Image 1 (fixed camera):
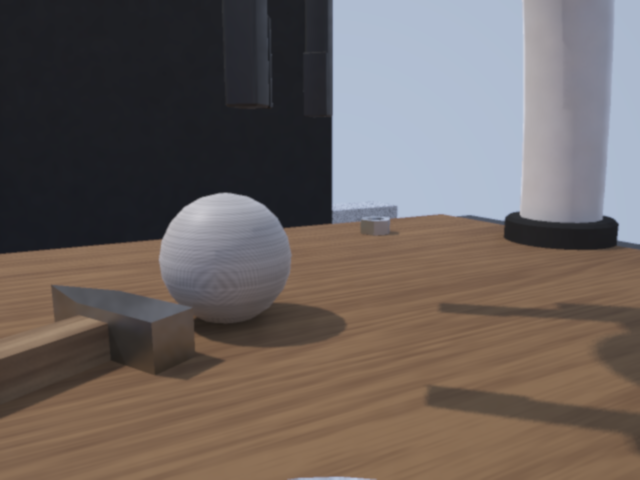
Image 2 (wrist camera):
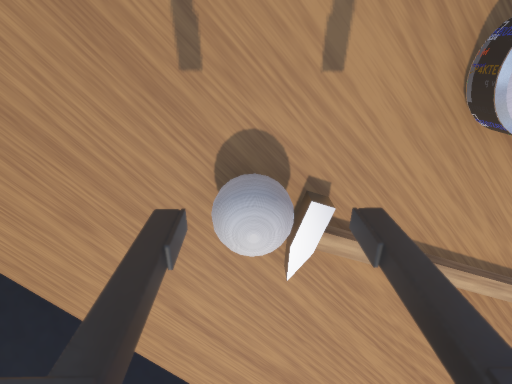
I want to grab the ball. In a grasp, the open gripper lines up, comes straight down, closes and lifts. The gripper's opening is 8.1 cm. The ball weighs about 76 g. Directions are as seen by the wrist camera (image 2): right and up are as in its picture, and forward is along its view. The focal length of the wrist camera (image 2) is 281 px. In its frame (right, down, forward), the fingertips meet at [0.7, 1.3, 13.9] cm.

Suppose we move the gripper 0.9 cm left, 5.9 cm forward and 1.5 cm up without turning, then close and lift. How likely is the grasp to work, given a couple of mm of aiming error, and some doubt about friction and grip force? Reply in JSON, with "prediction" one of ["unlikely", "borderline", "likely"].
{"prediction": "unlikely"}
